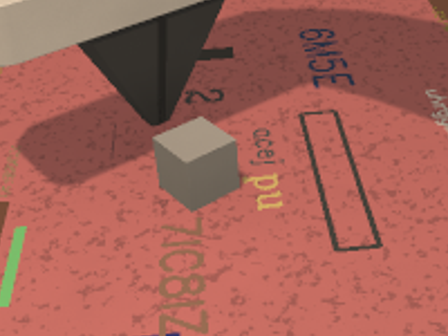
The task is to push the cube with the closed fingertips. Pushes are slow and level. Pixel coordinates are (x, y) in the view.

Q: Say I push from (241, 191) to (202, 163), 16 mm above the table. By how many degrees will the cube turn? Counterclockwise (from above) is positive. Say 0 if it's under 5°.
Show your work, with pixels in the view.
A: In the view, it goes mostly left.
The center of mass is at (196, 163). Projected to the push's height, it's at (196, 158).
The push's line passes through the center of mass.
Pushing left, through the center of mass, slides it with almost no turn.
Answer: 0
